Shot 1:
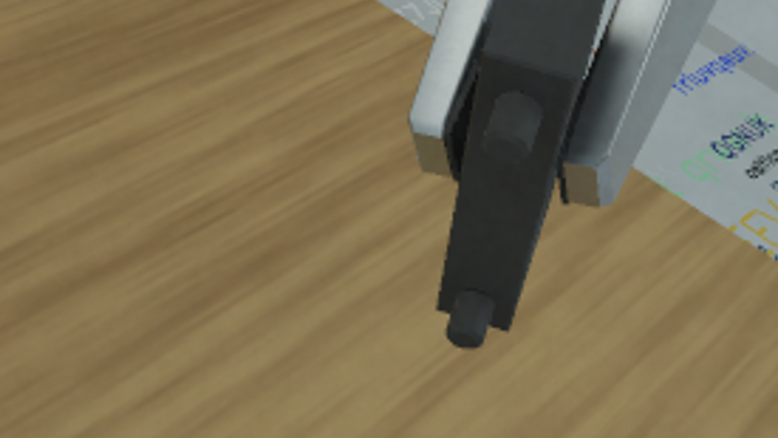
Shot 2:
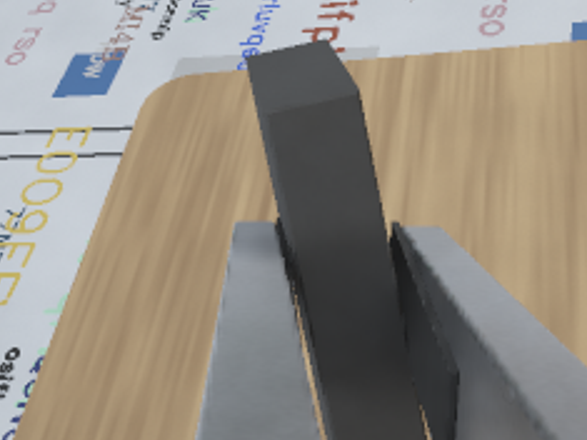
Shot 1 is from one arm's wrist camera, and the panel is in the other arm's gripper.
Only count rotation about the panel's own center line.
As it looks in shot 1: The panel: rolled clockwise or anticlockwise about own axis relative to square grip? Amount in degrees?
clockwise, 13.9°

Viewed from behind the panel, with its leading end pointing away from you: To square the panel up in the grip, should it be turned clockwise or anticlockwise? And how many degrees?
clockwise, 13.9°

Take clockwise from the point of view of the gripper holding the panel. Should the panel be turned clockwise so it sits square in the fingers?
yes
